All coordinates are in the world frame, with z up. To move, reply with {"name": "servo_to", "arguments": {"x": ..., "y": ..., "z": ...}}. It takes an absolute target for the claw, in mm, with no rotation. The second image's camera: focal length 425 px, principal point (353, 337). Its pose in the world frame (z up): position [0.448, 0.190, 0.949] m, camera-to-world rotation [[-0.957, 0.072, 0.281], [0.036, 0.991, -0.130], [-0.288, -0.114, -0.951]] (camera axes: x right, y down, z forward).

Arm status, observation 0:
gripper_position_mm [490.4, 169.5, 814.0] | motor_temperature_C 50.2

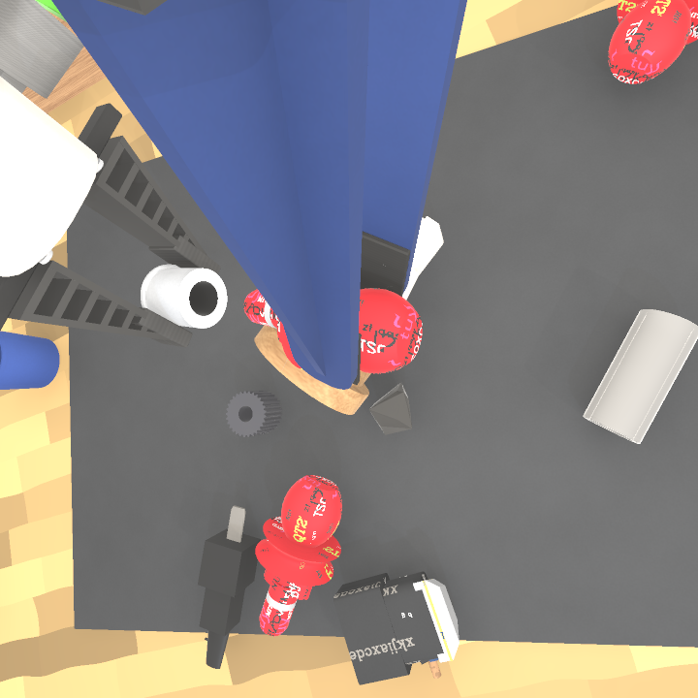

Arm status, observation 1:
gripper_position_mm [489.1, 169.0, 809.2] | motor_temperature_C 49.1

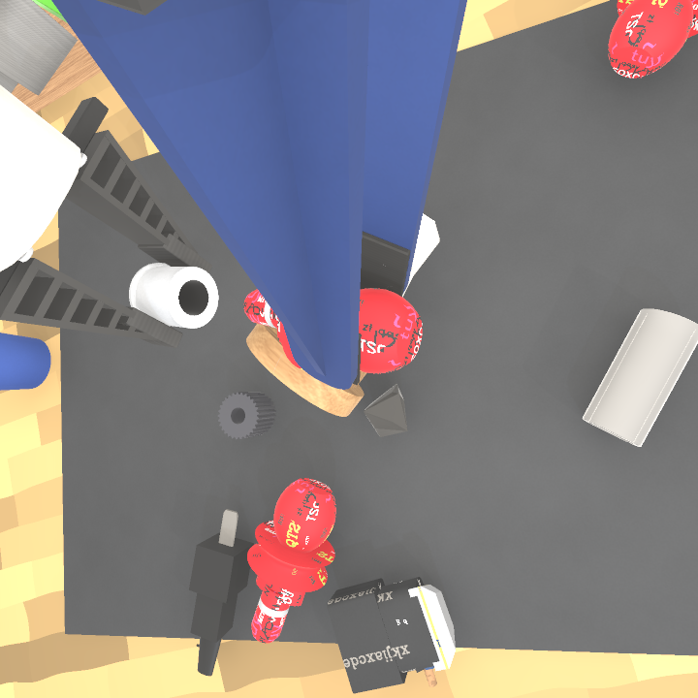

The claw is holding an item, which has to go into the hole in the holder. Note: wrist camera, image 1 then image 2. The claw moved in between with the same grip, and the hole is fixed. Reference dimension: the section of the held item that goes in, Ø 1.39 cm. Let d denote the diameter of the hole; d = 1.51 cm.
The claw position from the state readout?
[489.1, 169.0, 809.2]
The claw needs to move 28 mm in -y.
{"name": "servo_to", "arguments": {"x": 489.1, "y": 141.0, "z": 809.2}}
